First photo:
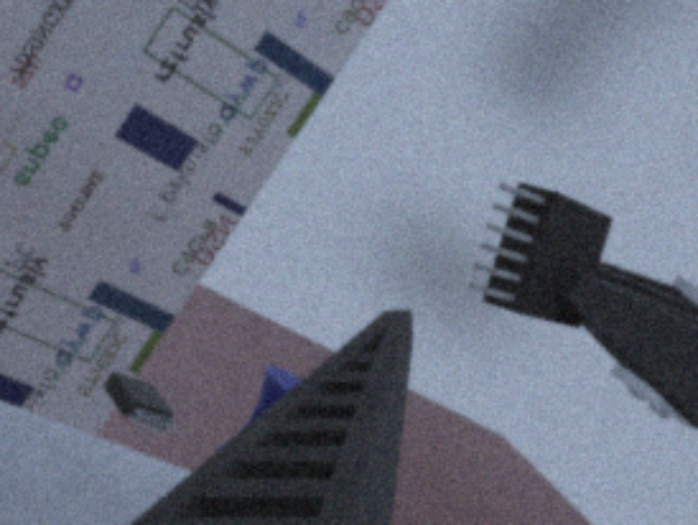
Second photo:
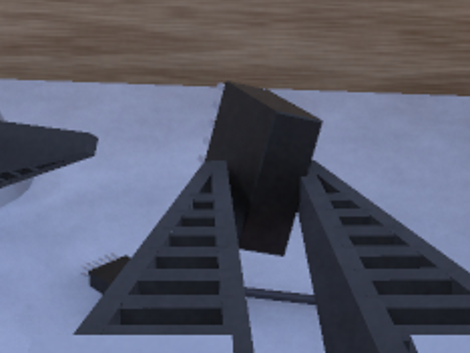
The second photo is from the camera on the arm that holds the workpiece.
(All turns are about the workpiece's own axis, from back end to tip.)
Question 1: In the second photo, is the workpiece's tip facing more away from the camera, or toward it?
away

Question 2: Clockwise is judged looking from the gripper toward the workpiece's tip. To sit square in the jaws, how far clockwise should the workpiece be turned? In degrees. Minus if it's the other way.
-16

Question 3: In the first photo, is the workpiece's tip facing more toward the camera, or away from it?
toward

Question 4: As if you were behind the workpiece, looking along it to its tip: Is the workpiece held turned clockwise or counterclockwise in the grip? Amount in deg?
16 deg clockwise

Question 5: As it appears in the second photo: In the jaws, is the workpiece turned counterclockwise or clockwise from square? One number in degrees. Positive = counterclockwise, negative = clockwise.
-16

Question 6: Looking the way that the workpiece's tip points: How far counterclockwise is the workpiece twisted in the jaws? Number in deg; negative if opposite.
-16
